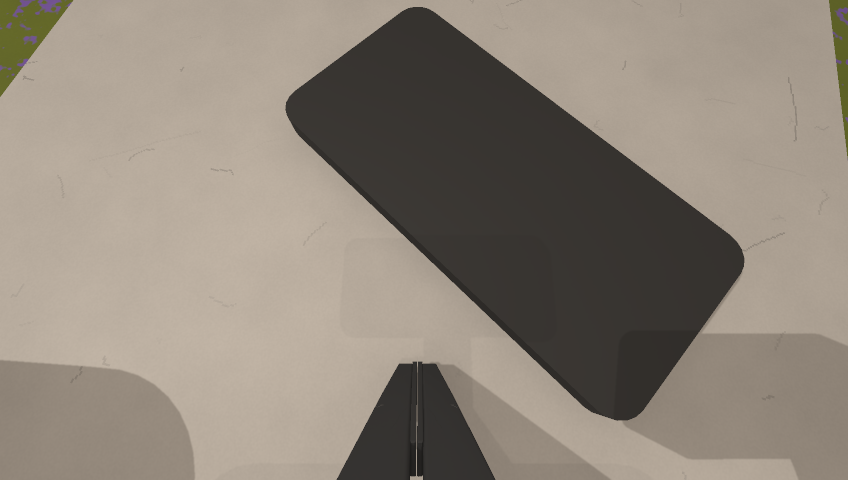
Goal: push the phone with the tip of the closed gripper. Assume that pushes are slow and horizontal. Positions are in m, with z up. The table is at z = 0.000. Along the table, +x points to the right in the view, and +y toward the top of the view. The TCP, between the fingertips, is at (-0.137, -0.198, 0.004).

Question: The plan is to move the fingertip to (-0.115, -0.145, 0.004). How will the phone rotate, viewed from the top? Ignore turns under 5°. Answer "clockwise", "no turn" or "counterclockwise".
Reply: no turn

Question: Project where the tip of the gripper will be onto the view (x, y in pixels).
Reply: (481, 212)

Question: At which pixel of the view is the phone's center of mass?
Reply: (498, 181)
